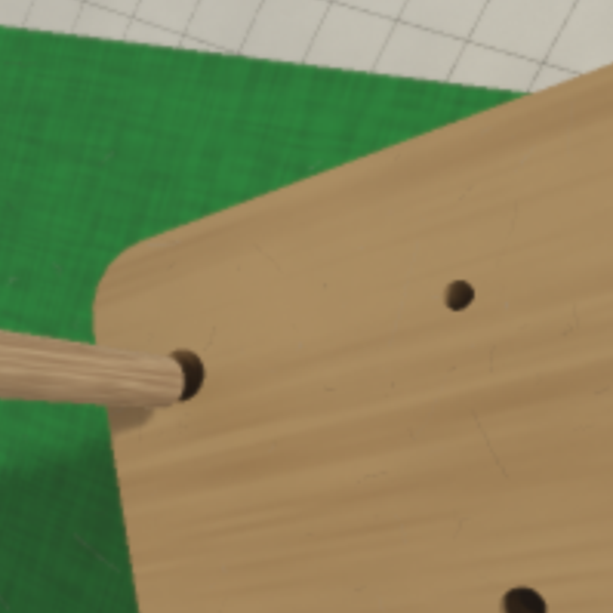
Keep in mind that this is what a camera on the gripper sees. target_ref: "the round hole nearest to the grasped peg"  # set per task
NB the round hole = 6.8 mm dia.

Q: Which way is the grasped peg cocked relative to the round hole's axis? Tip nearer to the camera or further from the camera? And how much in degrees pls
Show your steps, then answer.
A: If it were straight, the grasped peg would be seen about 29° from end-on
It's seen about 33° from end-on
Its back end leans 33 - 29 = 4° further from the camera, so its tip points nearer to the camera
Final answer: Nearer, 4°

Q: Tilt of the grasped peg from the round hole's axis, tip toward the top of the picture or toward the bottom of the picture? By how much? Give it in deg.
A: Up, 5°
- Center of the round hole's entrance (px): (180, 375)
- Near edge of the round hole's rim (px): (203, 381)
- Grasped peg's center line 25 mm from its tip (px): (27, 367)
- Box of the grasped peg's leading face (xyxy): [140, 355, 183, 408]
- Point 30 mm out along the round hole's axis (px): (46, 335)
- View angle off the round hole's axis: 28°
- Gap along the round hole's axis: 5.3 mm
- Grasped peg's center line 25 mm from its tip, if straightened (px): (44, 350)
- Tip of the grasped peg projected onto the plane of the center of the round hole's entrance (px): (180, 387)
